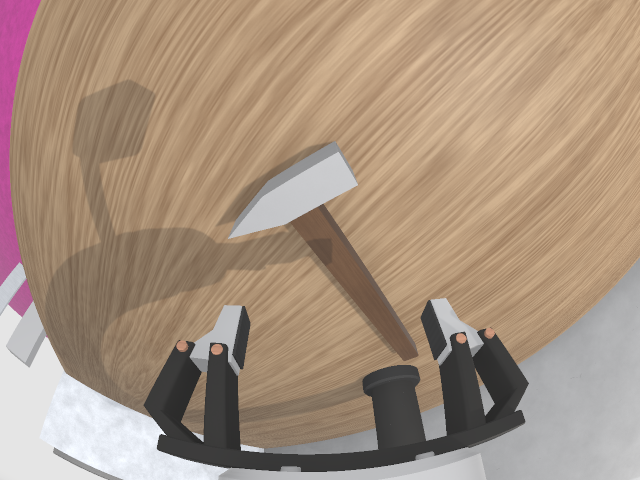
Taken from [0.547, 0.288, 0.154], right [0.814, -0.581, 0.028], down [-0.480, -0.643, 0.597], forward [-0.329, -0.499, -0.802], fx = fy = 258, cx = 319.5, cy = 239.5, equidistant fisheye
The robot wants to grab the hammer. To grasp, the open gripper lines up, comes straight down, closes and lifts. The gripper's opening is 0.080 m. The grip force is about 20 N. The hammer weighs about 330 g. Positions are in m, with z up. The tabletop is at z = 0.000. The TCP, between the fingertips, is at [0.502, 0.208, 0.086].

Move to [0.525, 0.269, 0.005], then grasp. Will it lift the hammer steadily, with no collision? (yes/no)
no
